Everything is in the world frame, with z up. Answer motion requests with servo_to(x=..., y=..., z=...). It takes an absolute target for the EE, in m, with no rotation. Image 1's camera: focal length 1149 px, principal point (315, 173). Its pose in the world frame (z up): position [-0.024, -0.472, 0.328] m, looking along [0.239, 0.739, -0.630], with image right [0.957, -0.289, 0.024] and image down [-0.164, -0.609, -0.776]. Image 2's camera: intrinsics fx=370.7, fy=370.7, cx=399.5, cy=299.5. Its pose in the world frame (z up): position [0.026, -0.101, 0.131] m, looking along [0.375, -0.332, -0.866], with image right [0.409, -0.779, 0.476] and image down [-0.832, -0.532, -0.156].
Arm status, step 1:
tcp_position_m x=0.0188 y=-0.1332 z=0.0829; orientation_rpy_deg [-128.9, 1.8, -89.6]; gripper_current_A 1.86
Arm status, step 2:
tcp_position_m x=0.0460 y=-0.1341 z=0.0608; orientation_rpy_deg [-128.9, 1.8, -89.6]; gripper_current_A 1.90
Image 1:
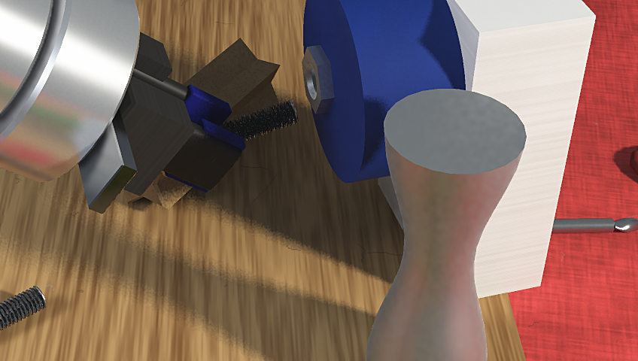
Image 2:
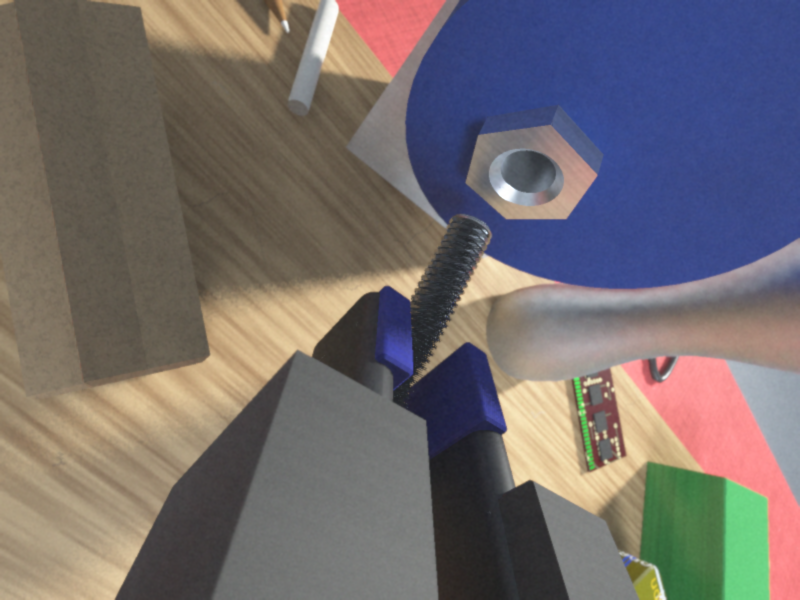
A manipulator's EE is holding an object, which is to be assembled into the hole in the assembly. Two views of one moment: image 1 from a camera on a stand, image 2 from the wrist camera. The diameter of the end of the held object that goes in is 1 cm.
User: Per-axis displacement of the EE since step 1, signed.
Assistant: x=0.0272 y=-0.0009 z=-0.0221
